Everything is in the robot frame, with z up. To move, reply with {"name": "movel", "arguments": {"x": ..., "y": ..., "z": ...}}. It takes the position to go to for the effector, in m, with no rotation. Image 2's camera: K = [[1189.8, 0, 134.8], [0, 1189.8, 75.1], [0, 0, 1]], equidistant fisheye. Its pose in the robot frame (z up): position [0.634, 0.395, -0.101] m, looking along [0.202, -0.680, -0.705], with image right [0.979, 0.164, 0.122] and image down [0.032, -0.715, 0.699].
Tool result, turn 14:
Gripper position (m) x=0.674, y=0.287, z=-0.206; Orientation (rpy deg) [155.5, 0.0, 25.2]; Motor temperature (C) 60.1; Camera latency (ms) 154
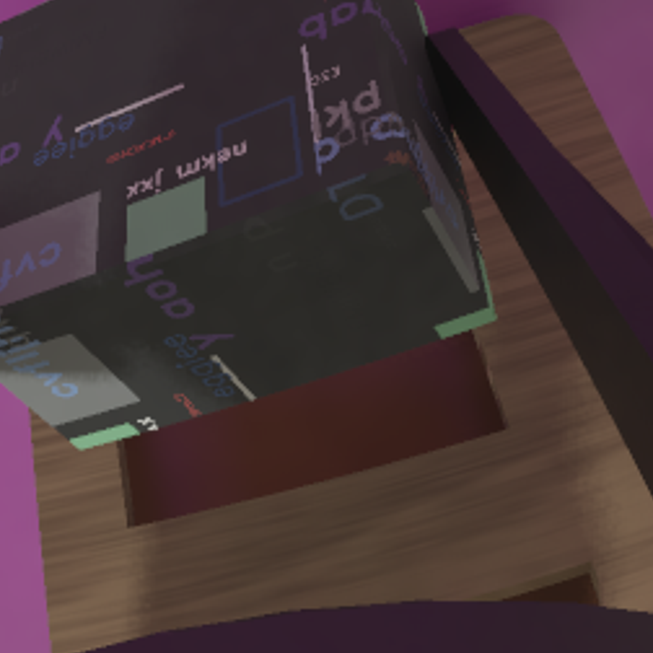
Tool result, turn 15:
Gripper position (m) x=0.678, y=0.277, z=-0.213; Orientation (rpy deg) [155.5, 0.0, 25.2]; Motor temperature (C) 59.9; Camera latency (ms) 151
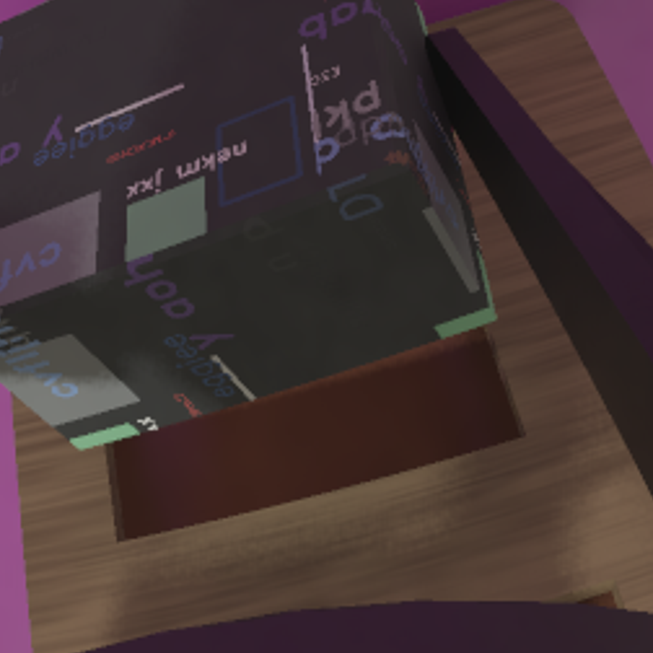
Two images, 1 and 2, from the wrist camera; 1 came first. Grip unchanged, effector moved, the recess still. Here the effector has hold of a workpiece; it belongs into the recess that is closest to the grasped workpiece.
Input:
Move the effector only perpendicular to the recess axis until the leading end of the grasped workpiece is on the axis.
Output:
{"name": "movel", "arguments": {"x": 0.676, "y": 0.276, "z": -0.212}}
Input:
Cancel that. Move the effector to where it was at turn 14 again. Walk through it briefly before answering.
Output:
Now at x=0.678, y=0.277, z=-0.213
Move by x=-0.004, y=0.010, z=0.007
x: 0.678 - 0.004 = 0.674
y: 0.277 + 0.010 = 0.287
z: -0.213 + 0.007 = -0.206
Final answer: {"name": "movel", "arguments": {"x": 0.674, "y": 0.287, "z": -0.206}}
